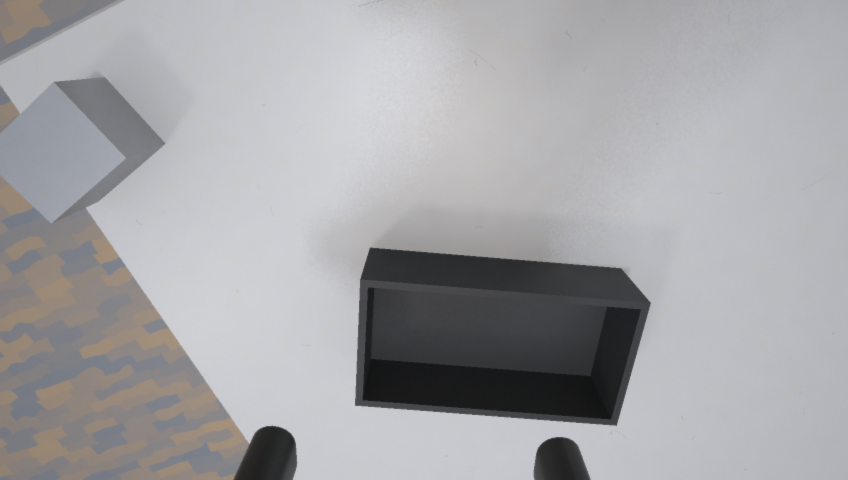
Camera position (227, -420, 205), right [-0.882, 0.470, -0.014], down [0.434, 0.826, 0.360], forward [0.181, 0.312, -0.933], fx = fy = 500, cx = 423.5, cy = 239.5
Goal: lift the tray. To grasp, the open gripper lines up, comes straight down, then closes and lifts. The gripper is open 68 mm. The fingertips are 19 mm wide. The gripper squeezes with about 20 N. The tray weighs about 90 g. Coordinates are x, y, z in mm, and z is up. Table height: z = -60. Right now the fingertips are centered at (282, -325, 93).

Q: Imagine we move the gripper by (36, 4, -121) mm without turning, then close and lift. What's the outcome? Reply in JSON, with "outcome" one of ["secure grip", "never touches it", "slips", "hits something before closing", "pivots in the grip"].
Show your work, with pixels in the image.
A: Open fingertips: (300, 307) and (429, 312)
Their height above the table: 32 mm
Way in: clear.
The fingers overlap it by 10 mm from their tips.
Width at the pads: 3 mm
Once gripped, the pads press on it head-on.
Weight: about 90 g
Center of mass: (490, 330), 73 mm horizontally from the middle of where it's gripped
The pads can hold that.
Answer: {"outcome": "secure grip"}

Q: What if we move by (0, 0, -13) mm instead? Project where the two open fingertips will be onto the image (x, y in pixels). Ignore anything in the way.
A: (308, 418) and (525, 426)

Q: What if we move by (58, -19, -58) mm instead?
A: (186, 360) and (354, 367)
